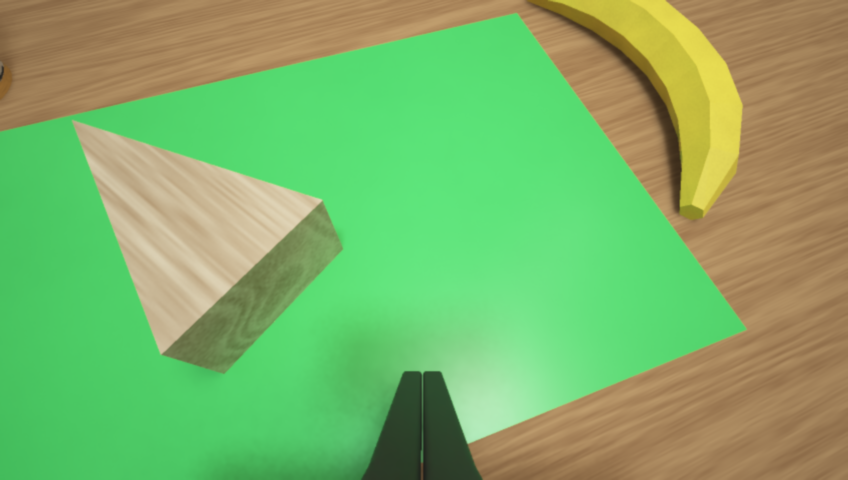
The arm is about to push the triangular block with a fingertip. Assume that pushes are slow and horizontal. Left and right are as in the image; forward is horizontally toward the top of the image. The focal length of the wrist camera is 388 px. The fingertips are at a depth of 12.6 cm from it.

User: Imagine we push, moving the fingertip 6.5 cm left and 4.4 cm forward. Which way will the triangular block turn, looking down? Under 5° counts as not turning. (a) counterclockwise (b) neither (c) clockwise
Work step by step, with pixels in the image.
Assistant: The push goes from (422, 393) to (249, 266).
In the image, it goes mostly left.
The center of mass is at (210, 239). Projected to the push's height, it's at (206, 235).
The push's line passes through the center of mass.
Pushing left, through the center of mass, slides it with almost no turn.
Answer: b
